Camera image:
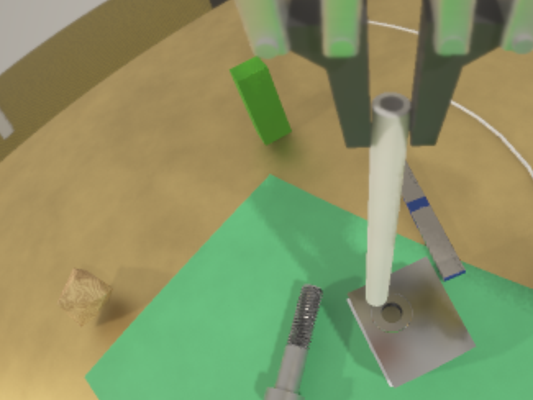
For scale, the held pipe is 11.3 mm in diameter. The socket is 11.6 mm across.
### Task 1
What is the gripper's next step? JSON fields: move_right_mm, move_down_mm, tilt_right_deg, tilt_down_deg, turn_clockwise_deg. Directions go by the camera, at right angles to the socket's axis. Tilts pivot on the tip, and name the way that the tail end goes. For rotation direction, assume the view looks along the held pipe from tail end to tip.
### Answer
{"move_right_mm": 8.3, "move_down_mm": 7.7, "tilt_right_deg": -3, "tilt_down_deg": 17, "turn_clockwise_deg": 0}
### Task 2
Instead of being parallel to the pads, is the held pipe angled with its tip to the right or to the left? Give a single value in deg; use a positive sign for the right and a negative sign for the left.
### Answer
-3
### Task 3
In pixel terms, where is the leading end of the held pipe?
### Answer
x=376, y=296
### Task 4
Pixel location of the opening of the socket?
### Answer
x=392, y=312
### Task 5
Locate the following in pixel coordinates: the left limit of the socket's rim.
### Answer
x=381, y=312
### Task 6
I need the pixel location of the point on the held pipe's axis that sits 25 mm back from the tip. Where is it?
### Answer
x=378, y=275
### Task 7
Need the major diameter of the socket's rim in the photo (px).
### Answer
21 px
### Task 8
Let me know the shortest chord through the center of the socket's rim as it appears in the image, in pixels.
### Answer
20 px
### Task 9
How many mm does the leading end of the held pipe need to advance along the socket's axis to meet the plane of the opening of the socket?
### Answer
Unclear when looking along the axis: probably 7 to 31 mm. A look from the side would help.
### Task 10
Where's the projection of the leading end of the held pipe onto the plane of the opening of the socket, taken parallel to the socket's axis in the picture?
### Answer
x=376, y=299
